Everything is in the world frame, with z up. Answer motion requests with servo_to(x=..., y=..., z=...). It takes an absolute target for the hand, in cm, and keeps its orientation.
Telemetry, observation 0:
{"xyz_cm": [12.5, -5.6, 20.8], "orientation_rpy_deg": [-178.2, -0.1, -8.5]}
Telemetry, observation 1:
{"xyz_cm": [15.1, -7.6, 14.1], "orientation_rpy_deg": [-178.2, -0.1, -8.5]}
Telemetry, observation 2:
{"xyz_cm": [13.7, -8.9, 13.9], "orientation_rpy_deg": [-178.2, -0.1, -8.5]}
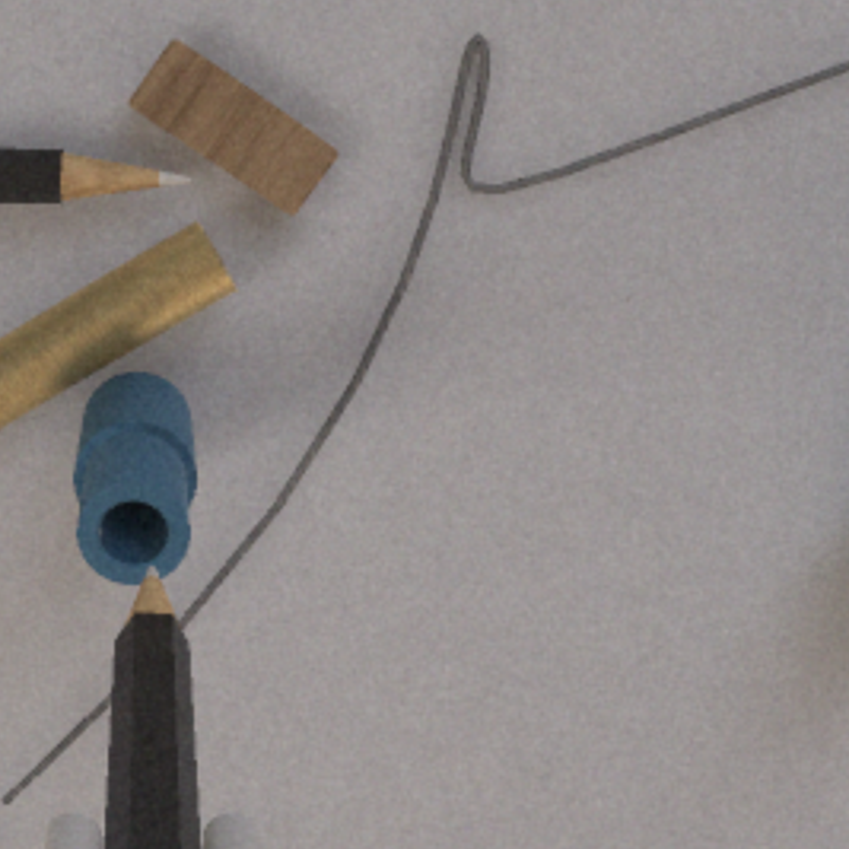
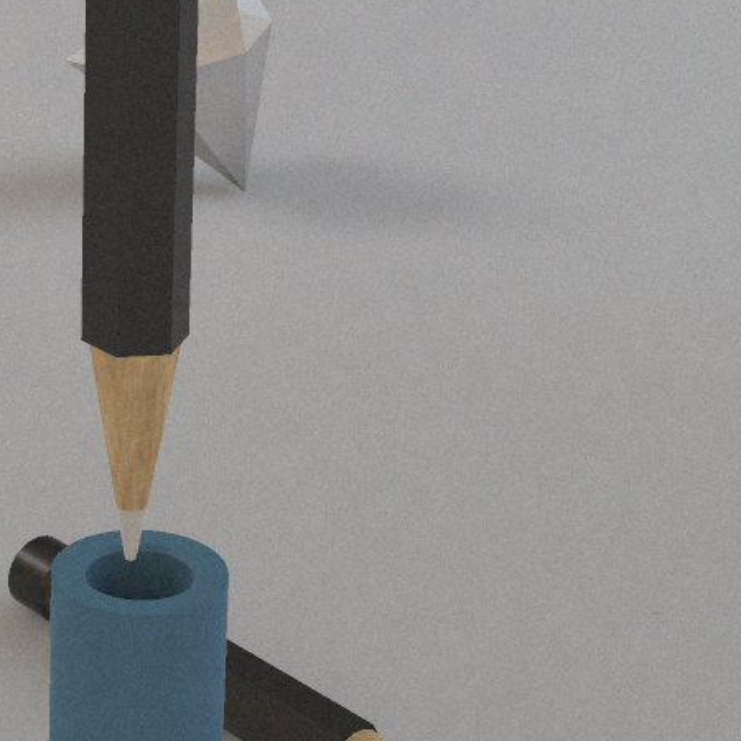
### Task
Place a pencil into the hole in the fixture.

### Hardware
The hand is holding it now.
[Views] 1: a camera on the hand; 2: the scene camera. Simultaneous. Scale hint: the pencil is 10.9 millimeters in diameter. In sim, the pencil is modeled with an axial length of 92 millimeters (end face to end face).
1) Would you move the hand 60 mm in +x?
servo_to(x=19.7, y=-8.9, z=13.9)
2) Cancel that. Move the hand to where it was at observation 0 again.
servo_to(x=12.5, y=-5.6, z=20.8)
